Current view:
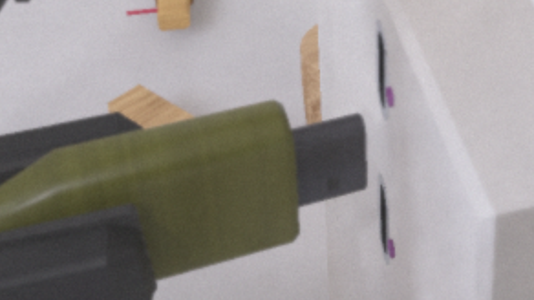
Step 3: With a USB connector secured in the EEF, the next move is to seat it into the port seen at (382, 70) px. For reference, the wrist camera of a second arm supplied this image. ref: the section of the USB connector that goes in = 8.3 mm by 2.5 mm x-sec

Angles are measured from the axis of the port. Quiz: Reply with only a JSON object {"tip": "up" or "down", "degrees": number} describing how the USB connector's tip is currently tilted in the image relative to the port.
{"tip": "up", "degrees": 3}
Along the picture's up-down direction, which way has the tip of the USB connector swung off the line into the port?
Upward
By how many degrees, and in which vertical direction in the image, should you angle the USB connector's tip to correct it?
3° down
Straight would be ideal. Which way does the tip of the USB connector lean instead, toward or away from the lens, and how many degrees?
Away from the lens, 4°
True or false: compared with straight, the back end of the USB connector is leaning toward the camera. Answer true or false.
true
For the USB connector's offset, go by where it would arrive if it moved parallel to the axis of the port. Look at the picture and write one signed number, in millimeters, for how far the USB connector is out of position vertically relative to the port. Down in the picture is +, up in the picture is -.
+7 mm
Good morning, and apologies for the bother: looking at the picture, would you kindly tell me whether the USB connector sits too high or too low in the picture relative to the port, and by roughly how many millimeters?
Too low, by 7 mm
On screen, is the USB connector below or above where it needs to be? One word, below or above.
below
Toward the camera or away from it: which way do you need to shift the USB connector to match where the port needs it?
Away
